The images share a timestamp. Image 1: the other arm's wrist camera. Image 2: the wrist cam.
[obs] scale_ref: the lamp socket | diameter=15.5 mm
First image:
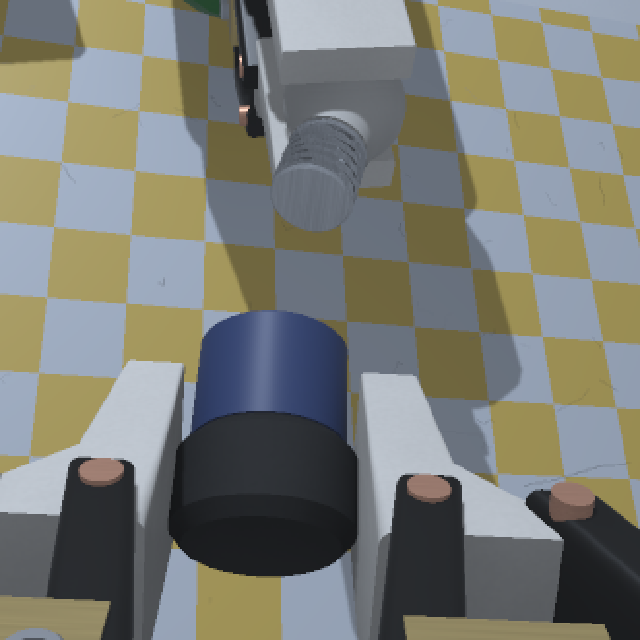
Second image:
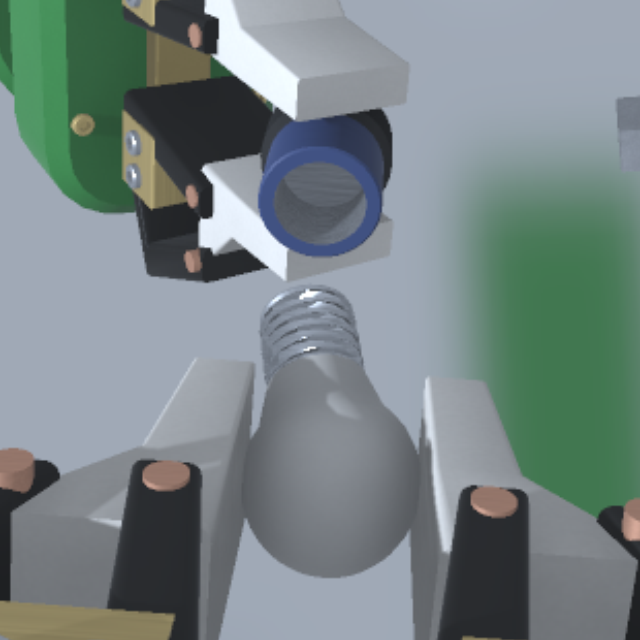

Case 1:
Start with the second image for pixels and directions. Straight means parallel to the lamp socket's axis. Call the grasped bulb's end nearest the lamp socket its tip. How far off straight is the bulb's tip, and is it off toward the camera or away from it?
11°, toward the camera
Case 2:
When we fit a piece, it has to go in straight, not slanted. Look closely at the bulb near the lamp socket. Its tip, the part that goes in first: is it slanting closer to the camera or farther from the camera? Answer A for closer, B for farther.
A
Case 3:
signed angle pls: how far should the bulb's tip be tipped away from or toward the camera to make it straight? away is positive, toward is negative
+11°
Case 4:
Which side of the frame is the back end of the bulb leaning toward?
Right
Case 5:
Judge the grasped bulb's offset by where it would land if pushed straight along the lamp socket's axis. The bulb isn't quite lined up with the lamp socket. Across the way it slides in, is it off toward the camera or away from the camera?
away
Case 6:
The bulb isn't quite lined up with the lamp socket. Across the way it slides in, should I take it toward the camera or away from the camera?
toward
